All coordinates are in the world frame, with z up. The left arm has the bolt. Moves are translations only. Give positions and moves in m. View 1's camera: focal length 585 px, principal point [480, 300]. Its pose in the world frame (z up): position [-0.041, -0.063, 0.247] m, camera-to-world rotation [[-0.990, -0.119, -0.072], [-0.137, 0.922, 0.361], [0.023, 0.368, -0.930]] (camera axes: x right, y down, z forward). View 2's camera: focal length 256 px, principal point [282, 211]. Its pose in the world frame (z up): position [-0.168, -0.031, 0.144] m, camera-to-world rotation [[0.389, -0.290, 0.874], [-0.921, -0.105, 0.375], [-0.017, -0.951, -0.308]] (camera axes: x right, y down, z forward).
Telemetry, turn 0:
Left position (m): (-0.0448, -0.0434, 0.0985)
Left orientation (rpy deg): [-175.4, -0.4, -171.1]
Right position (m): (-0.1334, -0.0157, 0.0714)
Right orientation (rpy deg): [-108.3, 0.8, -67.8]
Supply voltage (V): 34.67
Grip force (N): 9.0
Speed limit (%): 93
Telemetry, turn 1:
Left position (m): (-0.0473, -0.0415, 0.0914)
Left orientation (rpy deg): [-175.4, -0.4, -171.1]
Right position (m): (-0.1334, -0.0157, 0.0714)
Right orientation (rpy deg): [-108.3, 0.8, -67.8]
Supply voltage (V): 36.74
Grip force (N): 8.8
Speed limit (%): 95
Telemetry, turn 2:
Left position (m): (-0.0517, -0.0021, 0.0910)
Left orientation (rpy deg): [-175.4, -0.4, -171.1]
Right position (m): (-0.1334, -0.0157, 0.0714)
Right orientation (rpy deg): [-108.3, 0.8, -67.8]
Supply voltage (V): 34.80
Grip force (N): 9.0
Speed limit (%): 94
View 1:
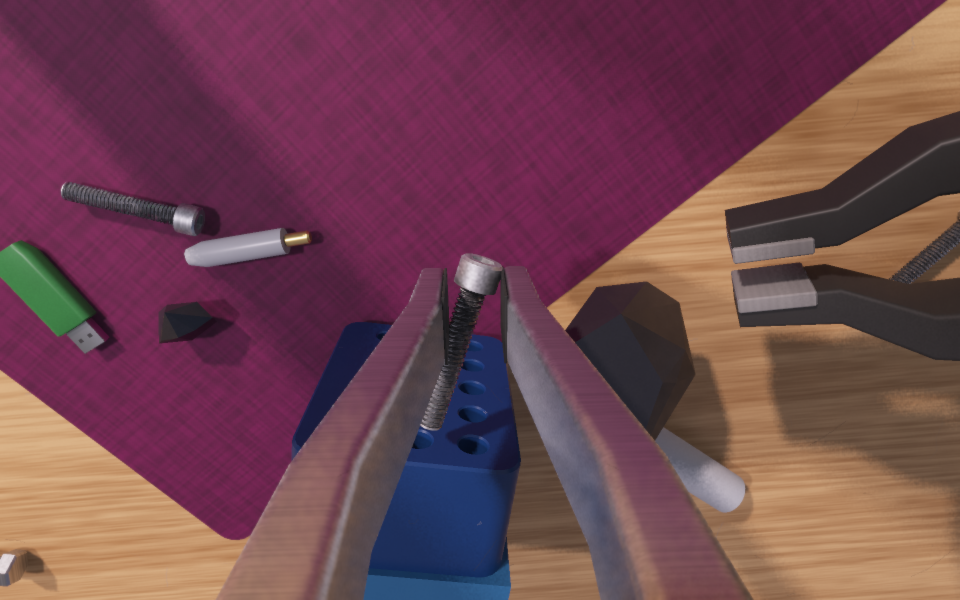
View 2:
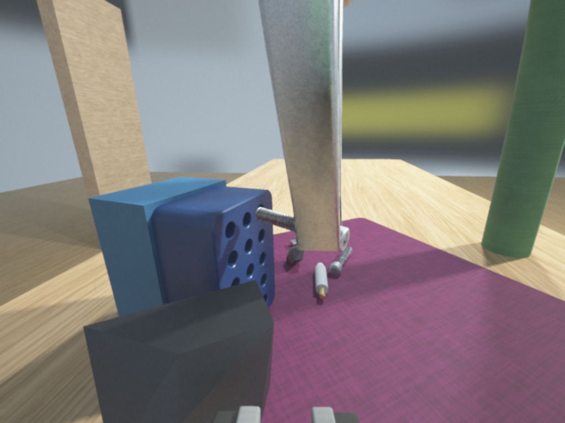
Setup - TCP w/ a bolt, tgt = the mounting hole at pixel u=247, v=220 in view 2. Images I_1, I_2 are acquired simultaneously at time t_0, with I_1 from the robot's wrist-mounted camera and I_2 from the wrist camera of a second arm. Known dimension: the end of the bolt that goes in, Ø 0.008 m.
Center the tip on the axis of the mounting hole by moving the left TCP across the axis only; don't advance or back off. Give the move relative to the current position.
(0.0031, 0.0000, -0.0065)
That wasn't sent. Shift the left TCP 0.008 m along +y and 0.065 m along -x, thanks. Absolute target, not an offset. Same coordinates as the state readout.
(-0.1167, 0.0059, 0.0910)
